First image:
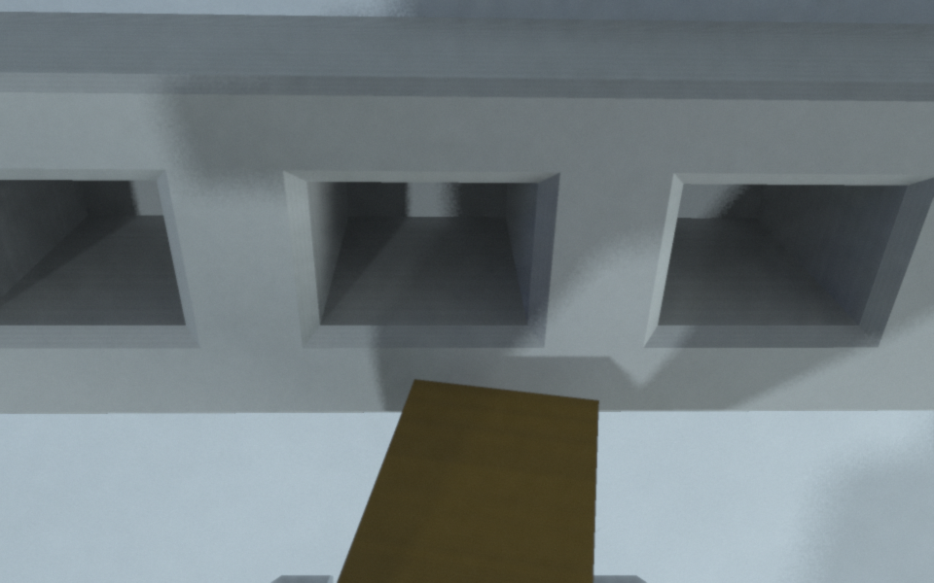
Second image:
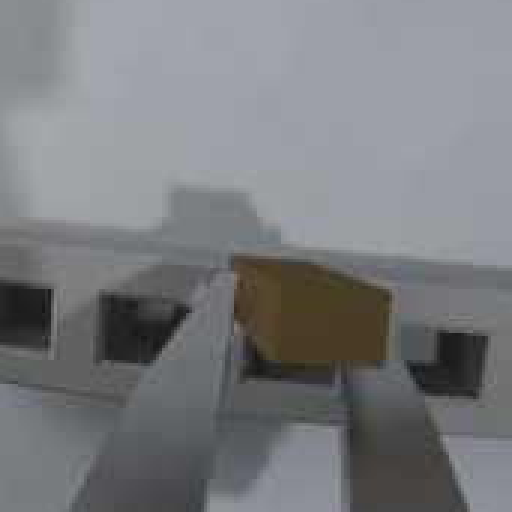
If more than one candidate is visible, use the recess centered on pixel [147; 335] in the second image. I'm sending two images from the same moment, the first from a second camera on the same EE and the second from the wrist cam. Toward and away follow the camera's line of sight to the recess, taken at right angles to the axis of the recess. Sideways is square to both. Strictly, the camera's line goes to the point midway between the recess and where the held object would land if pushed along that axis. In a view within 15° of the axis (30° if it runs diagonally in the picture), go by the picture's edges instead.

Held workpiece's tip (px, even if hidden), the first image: (503, 433)
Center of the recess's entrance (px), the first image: (783, 266)
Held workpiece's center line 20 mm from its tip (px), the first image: (476, 572)
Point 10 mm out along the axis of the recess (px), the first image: (823, 310)
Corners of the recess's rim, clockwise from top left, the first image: (688, 190), (917, 191), (867, 334), (661, 334)
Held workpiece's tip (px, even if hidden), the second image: (266, 284)
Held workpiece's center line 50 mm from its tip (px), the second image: (308, 311)
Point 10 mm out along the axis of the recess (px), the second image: (139, 342)
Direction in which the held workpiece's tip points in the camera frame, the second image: [-0.17, -0.05, 0.98]
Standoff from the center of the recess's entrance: 7.0 mm
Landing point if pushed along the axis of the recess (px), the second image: (267, 281)
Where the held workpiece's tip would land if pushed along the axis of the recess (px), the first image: (499, 397)
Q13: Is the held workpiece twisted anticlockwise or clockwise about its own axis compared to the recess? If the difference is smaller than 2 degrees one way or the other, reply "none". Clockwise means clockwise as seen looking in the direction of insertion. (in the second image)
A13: none
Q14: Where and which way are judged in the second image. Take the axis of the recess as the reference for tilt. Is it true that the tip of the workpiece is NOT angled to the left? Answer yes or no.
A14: no
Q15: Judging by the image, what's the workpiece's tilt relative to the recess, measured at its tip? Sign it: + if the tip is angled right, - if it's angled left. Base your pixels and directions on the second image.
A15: -12°
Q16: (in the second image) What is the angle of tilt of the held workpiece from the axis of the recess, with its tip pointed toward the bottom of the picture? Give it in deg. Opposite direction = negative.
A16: 1
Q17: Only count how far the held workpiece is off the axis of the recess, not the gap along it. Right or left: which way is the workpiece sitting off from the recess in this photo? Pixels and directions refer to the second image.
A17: right
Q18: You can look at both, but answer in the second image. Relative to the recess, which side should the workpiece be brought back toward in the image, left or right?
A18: Left
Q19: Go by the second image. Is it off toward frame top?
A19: Yes
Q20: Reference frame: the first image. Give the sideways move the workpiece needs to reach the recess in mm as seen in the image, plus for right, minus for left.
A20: +37.7 mm
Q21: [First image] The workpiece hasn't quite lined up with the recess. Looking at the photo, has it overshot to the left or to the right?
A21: It has overshot to the left.
